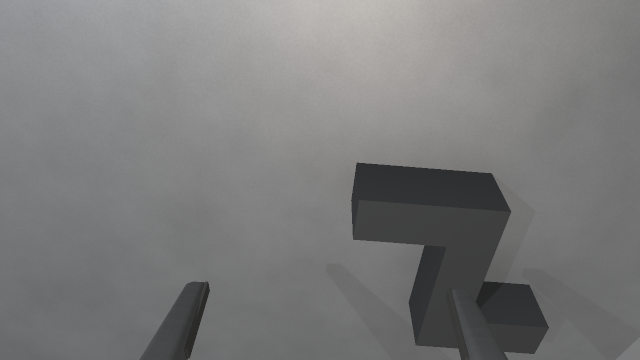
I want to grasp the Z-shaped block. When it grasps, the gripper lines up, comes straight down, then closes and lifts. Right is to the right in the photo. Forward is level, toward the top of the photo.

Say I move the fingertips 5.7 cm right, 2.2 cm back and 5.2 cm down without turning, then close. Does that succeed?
Yes.

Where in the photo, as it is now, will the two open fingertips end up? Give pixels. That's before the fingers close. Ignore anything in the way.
[369, 234] and [545, 239]

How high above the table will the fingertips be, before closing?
1.4 cm
